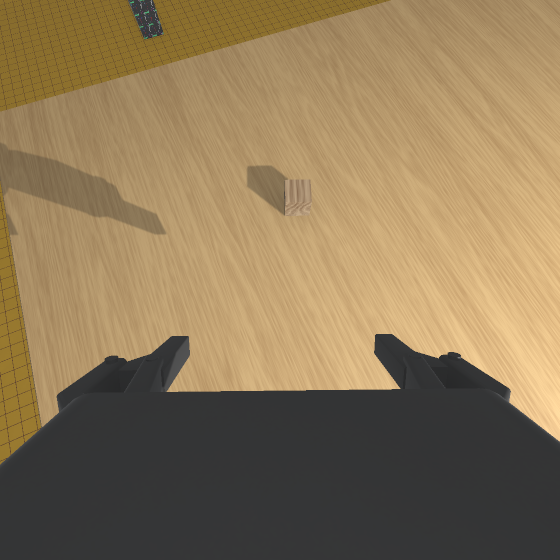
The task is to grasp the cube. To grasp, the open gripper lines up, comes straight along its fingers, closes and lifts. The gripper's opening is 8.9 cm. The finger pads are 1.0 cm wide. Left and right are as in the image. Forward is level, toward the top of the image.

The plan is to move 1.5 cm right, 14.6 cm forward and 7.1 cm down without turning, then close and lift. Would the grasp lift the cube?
Yes.

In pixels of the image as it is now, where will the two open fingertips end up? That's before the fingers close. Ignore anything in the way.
[246, 182] and [349, 182]
